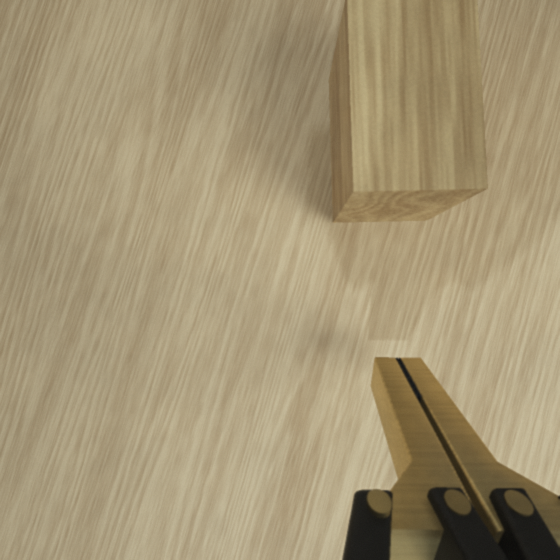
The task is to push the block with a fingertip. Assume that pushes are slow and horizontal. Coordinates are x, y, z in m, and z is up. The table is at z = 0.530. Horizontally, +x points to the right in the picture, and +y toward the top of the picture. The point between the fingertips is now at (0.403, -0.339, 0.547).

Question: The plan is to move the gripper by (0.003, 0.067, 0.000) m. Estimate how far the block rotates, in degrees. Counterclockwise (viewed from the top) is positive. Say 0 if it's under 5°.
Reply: 0
